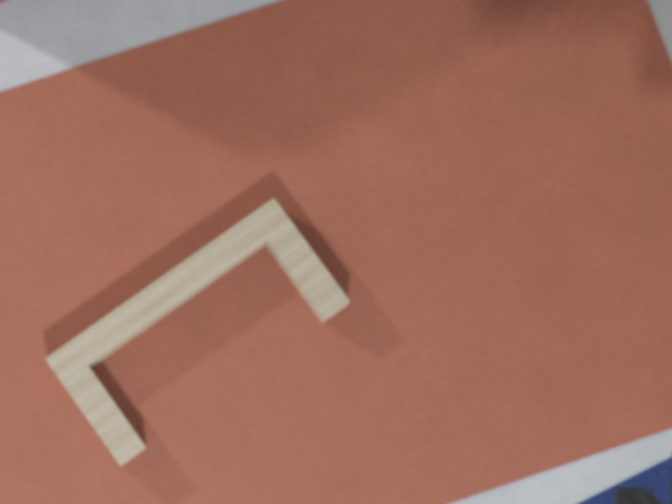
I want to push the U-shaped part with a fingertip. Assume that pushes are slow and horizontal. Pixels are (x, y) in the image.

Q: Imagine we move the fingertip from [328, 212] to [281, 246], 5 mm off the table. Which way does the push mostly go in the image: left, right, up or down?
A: left

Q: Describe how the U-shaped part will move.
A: It slides along with almost no turn.
